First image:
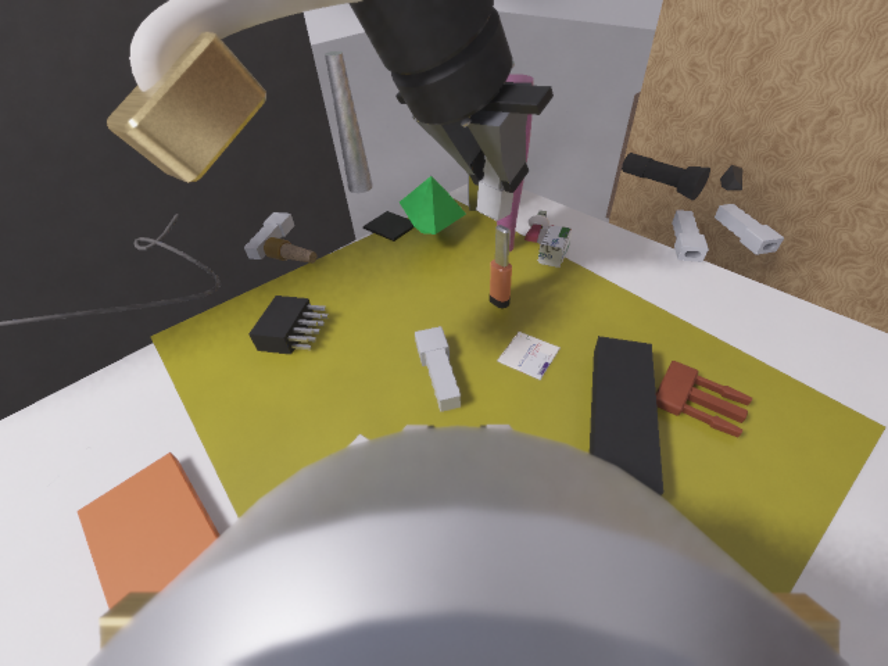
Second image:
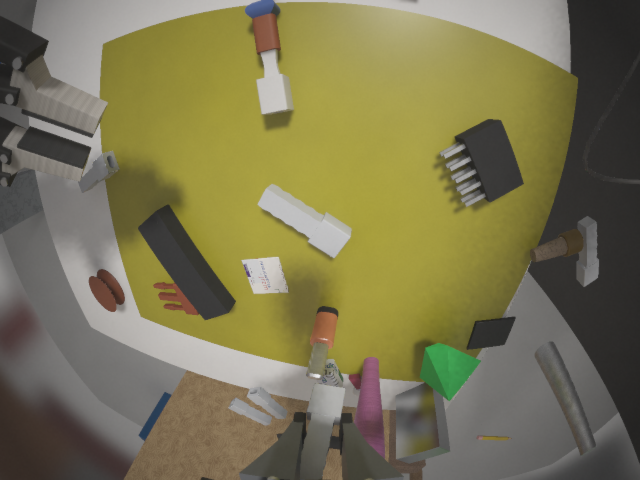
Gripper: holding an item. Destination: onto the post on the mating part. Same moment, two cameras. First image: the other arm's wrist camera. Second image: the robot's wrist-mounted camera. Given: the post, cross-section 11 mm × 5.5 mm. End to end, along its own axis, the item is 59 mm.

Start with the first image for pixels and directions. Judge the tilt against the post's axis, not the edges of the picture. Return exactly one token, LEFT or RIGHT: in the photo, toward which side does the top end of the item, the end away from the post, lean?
RIGHT
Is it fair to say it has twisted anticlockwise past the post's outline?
Yes
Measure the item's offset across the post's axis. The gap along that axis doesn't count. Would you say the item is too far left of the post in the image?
Yes
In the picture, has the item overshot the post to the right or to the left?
It has overshot to the left.
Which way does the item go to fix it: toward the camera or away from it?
Toward the camera, 8.6 mm.
